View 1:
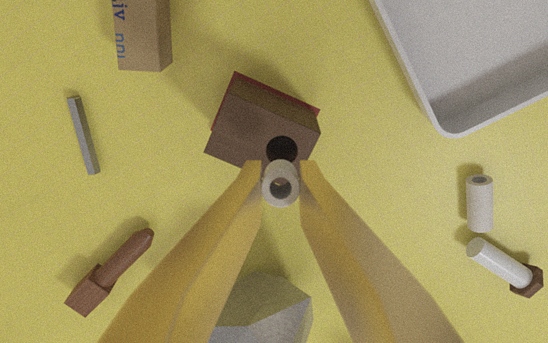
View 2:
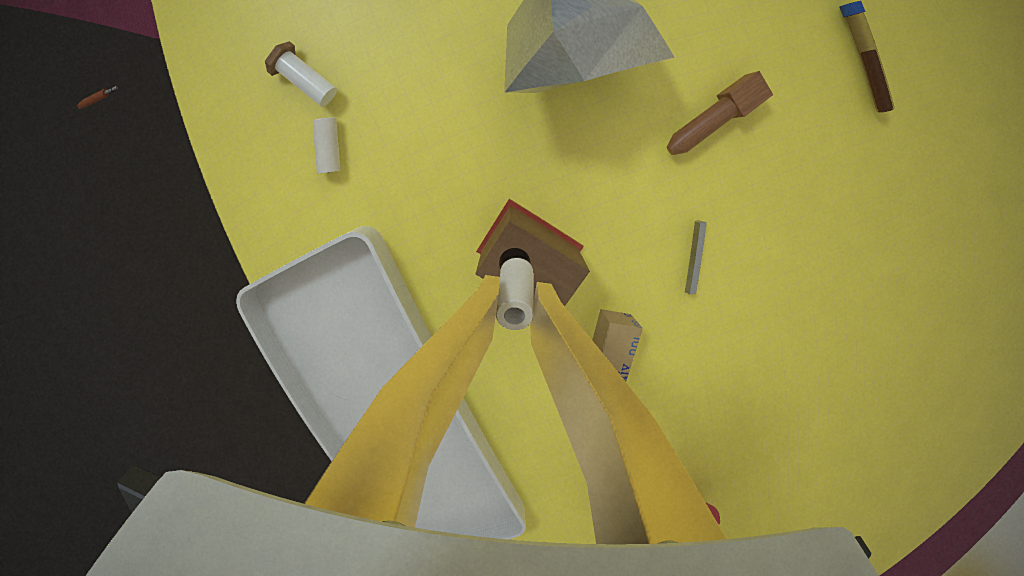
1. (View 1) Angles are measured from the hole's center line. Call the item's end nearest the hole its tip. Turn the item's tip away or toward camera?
toward

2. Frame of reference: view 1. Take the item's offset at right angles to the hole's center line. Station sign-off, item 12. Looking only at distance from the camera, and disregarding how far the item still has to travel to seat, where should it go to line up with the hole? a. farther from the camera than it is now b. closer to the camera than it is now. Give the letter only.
b

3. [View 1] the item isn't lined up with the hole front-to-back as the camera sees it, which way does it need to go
forward, toward the camera
